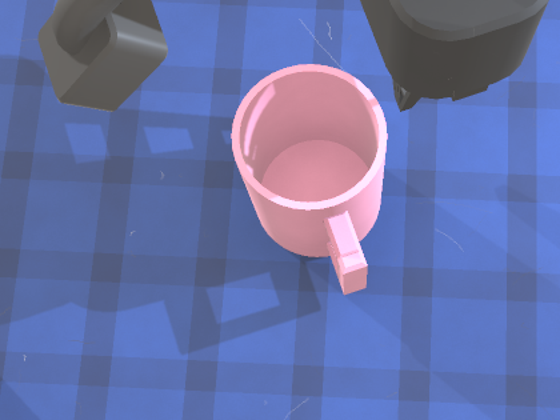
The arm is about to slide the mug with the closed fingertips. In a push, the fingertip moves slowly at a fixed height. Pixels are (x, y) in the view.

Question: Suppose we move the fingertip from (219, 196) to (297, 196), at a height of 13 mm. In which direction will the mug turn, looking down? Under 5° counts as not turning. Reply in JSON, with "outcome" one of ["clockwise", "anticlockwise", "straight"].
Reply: {"outcome": "straight"}
